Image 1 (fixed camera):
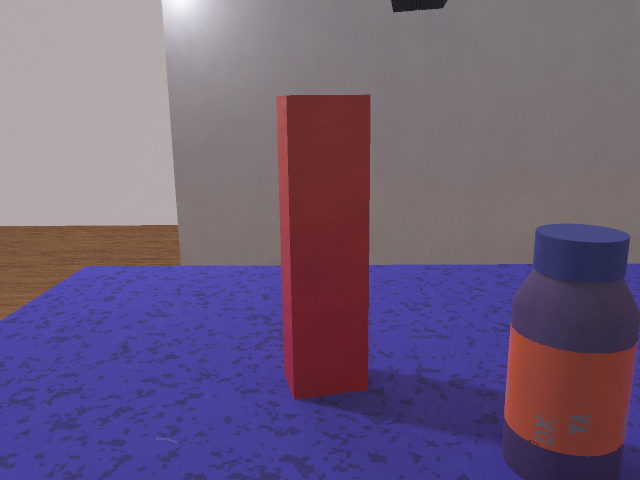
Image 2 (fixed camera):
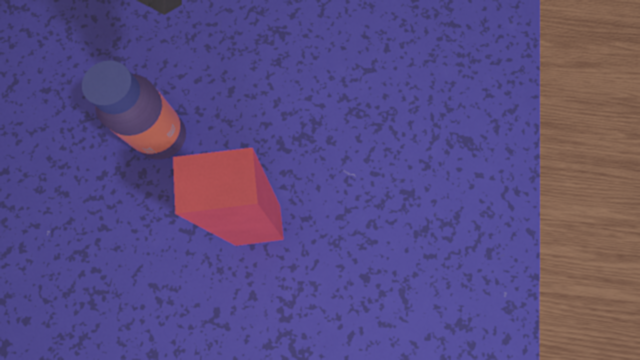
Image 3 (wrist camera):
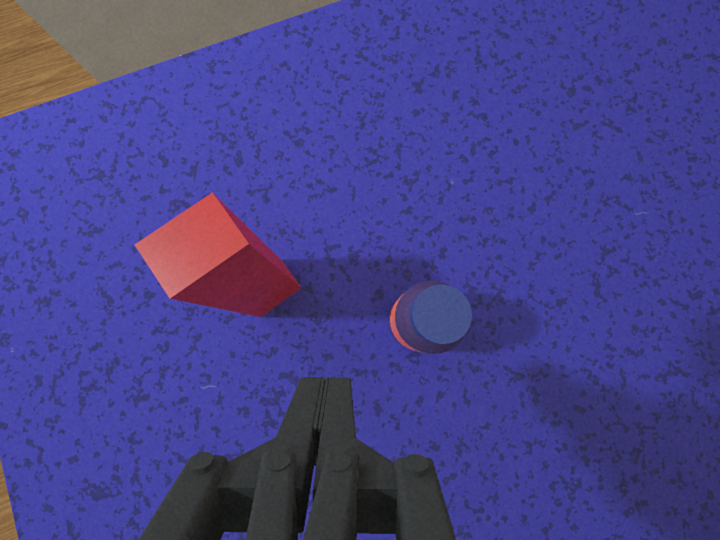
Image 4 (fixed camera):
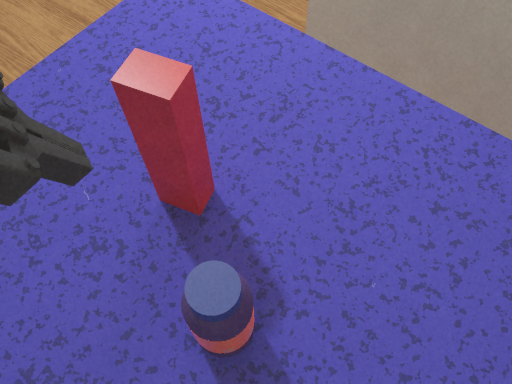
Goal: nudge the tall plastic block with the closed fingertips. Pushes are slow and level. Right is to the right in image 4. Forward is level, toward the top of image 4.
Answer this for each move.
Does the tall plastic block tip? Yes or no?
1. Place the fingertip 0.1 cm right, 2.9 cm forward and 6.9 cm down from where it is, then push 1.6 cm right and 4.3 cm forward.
Yes
